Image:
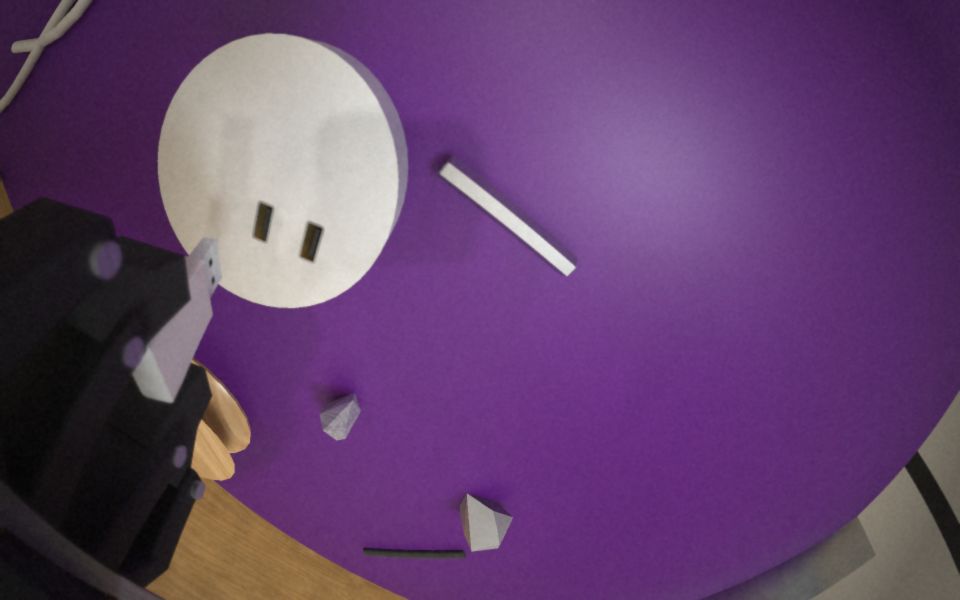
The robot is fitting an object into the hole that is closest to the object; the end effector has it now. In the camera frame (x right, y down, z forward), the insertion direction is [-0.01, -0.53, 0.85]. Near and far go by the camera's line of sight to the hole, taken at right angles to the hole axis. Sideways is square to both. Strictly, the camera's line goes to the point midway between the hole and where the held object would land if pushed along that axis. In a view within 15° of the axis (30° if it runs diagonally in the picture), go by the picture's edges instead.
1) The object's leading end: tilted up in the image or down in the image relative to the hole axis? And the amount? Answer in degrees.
Up, 11 deg

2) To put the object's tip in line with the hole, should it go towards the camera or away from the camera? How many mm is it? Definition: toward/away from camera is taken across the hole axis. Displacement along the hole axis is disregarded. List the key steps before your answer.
Leading end at (212, 257), hole at (262, 222)
Gap along the axis ≈ 25.9 mm
Pushed straight in, it lands at (259, 220)
Its miss has a component of 1.6 px away from the camera
Scale that way ≈ 2.53 px/mm
Offset = 1.6 / 2.53 = 0.6 mm
=> Towards, 0.6 mm

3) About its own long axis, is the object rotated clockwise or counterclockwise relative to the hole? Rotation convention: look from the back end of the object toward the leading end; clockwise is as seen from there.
Counterclockwise

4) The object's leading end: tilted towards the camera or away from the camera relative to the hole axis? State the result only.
Away
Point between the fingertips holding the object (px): (164, 324)
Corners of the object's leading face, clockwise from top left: (203, 236), (218, 238), (222, 277), (207, 275)
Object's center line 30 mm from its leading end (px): (162, 341)
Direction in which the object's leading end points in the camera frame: [-0.17, -0.63, 0.76]
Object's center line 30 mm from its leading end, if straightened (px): (138, 326)
